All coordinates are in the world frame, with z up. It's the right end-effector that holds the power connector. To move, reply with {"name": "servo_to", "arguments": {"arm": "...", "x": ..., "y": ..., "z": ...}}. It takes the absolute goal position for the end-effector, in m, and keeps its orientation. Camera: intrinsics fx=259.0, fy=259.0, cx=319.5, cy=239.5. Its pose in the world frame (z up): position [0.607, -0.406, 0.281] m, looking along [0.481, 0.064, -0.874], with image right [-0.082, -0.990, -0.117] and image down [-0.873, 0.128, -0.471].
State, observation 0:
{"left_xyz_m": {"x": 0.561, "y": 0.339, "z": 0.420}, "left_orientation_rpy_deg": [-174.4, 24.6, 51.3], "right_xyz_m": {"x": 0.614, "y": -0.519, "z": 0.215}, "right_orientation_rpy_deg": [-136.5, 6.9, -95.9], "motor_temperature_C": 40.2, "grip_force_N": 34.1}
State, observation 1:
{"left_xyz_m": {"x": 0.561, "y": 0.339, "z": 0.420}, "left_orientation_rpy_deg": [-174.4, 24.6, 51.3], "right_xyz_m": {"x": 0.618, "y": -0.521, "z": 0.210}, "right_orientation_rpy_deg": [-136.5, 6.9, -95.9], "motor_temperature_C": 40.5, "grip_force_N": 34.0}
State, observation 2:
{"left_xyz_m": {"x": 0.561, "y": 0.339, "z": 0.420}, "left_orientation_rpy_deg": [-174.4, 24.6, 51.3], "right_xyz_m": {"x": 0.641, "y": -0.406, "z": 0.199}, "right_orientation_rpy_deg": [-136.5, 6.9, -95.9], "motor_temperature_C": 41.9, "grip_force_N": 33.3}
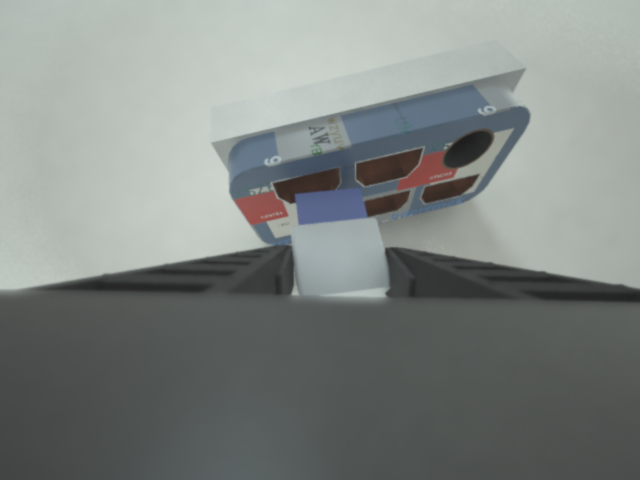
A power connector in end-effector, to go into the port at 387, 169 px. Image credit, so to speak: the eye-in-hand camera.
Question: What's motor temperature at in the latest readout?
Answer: 41.9 C
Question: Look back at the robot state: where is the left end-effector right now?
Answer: {"x": 0.561, "y": 0.339, "z": 0.420}
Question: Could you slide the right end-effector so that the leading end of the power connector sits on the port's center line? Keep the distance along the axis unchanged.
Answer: {"name": "servo_to", "arguments": {"arm": "right", "x": 0.644, "y": -0.431, "z": 0.203}}
